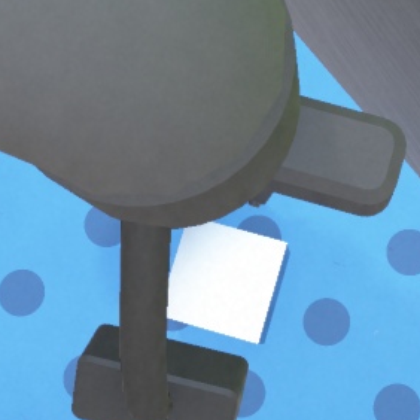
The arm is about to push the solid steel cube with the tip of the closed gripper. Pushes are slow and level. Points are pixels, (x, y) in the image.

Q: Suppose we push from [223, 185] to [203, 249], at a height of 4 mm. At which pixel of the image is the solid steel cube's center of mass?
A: [227, 282]

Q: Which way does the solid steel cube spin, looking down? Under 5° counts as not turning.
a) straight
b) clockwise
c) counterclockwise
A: c
